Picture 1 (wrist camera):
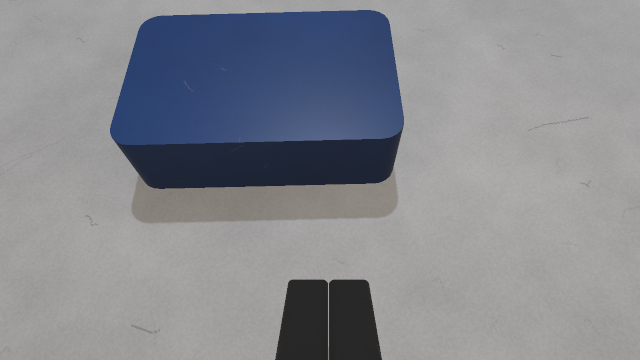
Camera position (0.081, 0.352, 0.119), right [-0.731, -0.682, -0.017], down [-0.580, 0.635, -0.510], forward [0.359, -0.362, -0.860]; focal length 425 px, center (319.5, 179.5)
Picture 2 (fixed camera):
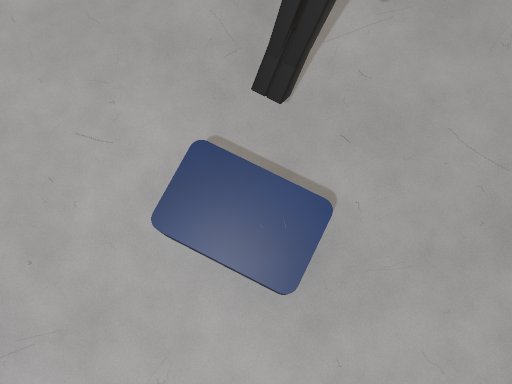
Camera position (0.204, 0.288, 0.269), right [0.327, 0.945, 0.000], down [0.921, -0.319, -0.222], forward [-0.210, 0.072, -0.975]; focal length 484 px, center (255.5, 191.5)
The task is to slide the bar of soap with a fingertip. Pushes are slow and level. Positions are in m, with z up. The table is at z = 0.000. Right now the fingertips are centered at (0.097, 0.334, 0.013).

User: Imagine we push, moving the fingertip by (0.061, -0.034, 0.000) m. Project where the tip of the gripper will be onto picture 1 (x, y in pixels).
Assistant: (261, 105)

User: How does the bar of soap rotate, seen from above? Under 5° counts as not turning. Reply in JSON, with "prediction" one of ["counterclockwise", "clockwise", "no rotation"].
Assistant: {"prediction": "no rotation"}

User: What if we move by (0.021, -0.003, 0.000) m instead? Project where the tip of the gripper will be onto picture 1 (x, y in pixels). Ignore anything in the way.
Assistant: (276, 253)

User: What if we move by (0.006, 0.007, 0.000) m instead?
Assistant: (291, 323)

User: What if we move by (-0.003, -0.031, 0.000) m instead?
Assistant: (416, 236)

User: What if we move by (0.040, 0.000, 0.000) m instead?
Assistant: (220, 214)
